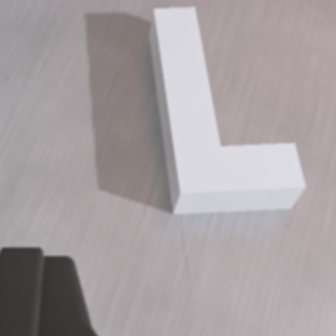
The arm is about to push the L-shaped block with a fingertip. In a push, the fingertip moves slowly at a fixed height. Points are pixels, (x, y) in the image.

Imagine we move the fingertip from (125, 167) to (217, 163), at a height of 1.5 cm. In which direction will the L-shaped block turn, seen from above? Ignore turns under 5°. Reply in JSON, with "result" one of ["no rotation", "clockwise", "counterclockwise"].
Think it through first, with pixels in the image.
In the image, it goes mostly right.
The center of mass is at (202, 123). Projected to the push's height, it's at (204, 116).
The push's line passes below the center of mass.
Pushing right, below the center of mass, turns it counterclockwise.
Answer: {"result": "counterclockwise"}
